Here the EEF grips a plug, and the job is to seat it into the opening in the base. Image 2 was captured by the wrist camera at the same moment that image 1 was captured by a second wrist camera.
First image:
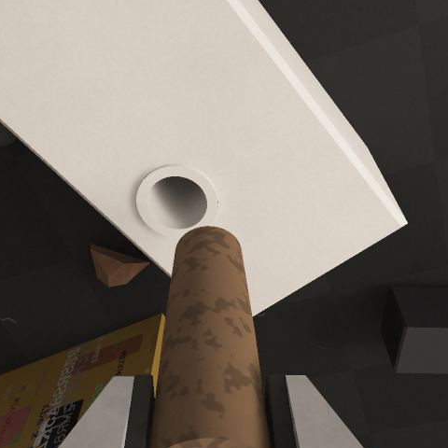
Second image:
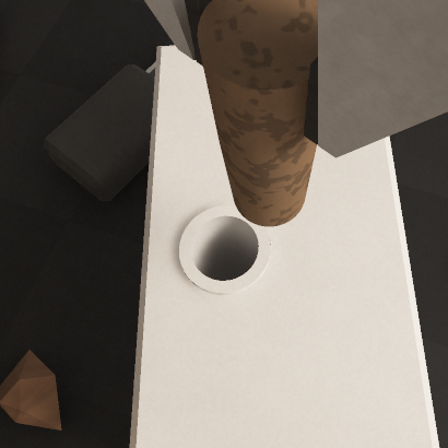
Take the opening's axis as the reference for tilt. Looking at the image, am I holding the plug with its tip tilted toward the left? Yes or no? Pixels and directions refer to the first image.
Yes
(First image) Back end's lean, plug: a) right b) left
a
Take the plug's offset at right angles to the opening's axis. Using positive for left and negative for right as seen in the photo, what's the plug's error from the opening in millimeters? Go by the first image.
-7 mm
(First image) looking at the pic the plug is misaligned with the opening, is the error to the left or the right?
to the right
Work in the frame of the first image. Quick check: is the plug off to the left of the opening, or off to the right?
It's off to the right.
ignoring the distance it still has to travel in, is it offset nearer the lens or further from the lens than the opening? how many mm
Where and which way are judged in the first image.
nearer the lens, 7 mm
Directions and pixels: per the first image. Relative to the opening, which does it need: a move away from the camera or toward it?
away
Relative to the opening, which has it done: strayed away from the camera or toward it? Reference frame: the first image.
toward
